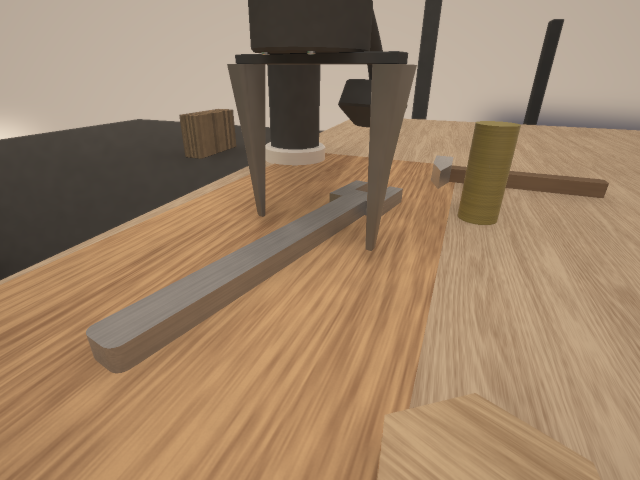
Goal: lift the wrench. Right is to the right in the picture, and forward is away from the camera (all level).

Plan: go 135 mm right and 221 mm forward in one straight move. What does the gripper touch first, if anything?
The hammer
